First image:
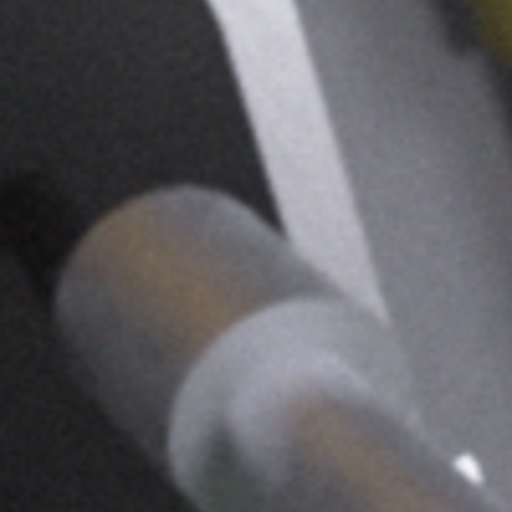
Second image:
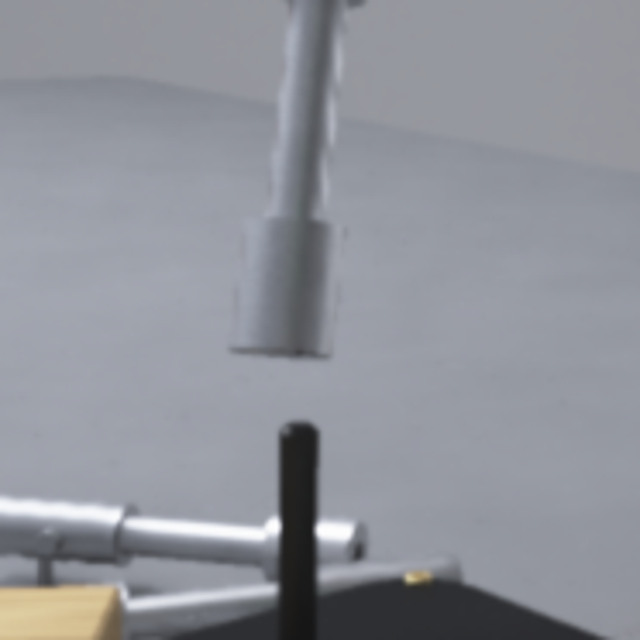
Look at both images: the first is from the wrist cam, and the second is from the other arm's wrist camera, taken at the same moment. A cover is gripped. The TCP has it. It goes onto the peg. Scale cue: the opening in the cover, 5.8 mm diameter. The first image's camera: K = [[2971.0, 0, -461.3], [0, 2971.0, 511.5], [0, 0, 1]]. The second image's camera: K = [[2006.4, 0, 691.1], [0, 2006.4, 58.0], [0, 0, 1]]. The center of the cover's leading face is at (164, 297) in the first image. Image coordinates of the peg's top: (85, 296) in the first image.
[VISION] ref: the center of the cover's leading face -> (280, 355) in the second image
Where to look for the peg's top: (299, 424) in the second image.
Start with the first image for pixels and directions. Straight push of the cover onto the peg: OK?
No. Swing the cover's back end 14.3° left and 9.4° up in the image, pivoting on its leading end. Move the cover 4 mm left and 2 mm down in the image. Then guide it straight on.
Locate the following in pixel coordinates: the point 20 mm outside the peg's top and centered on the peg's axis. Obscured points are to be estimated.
(129, 370)
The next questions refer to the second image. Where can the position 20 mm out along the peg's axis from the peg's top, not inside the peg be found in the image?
(301, 280)
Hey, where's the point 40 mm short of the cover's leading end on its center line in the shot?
(311, 72)
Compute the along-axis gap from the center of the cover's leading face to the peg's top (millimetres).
9 mm
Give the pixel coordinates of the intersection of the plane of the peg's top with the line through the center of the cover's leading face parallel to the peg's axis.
(279, 419)
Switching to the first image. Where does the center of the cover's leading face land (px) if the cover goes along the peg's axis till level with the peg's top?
(142, 267)
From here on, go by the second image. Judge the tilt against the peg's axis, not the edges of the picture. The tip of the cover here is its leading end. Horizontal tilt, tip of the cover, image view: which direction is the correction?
Right
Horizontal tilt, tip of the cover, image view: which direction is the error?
Left
